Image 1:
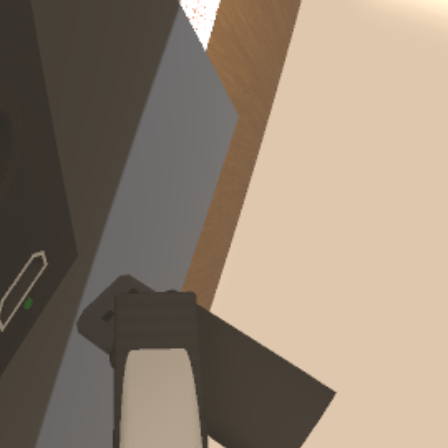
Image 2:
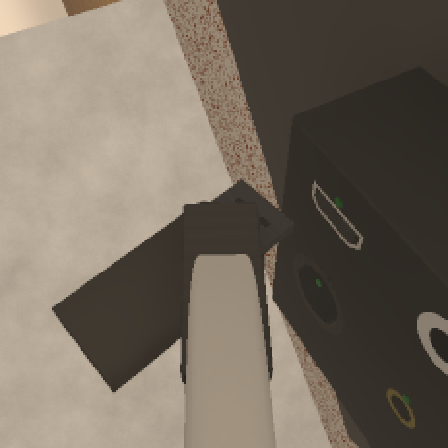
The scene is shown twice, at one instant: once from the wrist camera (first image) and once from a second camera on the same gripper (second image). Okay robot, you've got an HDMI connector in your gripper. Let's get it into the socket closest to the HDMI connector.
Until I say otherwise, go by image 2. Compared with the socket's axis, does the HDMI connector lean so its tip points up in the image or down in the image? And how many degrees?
13 degrees up

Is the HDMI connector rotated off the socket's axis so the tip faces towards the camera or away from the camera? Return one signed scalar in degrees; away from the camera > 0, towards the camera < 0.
7
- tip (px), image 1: (102, 299)
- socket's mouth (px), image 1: (21, 287)
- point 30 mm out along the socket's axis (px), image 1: (180, 350)
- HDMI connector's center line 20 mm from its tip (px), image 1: (193, 360)
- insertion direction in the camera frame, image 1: [-0.90, -0.33, 0.28]
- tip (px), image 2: (267, 206)
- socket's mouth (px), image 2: (335, 218)
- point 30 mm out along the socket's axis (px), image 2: (201, 280)
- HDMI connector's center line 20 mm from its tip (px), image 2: (188, 267)
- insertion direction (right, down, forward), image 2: [0.89, -0.37, 0.26]
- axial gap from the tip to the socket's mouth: 12.4 mm
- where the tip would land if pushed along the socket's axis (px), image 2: (320, 183)
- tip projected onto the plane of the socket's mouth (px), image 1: (43, 276)
